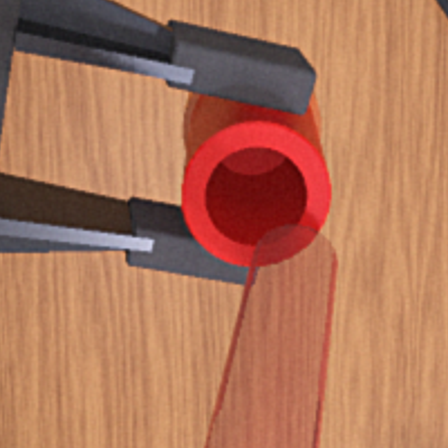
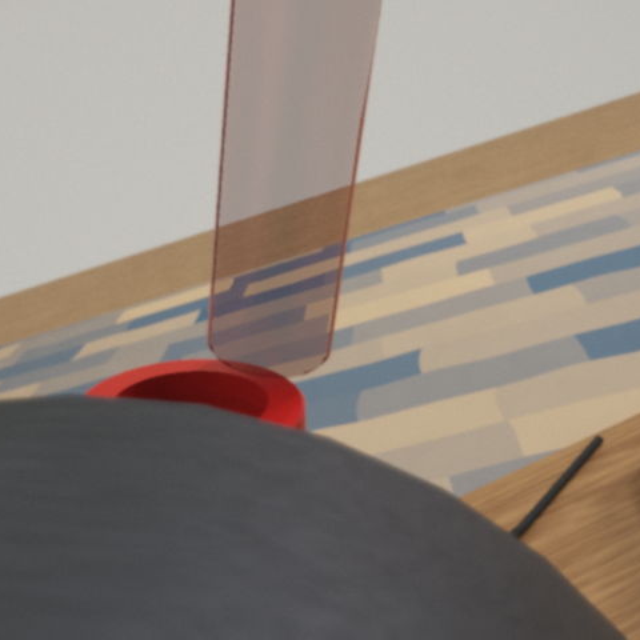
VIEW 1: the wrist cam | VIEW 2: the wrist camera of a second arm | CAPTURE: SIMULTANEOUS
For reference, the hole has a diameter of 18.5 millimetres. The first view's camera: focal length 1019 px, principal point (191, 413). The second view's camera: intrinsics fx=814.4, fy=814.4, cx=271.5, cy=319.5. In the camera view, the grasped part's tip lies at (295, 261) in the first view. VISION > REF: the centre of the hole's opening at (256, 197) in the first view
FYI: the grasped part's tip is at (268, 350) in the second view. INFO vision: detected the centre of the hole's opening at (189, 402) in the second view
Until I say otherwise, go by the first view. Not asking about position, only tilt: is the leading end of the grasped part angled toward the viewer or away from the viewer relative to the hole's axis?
toward

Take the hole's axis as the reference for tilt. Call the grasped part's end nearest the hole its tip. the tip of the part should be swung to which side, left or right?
left

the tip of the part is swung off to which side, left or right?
right

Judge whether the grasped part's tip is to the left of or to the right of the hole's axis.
right

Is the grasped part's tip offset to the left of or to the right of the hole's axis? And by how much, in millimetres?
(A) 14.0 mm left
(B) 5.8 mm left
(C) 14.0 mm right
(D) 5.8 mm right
D

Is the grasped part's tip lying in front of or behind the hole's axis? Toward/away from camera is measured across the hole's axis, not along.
behind
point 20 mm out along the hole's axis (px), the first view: (258, 238)
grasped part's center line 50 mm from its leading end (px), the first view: (266, 422)
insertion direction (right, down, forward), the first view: [0.03, -0.51, 0.86]
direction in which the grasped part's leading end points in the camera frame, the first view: [0.16, -0.58, 0.80]
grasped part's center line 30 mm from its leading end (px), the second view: (294, 111)
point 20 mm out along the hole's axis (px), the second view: (179, 233)
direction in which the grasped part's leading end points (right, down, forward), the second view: [-0.10, 0.90, 0.43]
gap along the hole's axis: 2.4 mm
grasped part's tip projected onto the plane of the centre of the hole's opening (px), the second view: (268, 367)
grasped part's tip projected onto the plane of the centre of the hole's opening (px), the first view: (294, 256)

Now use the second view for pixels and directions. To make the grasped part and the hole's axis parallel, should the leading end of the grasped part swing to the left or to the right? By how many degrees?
right, 6°

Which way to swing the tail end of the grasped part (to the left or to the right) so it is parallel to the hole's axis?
left
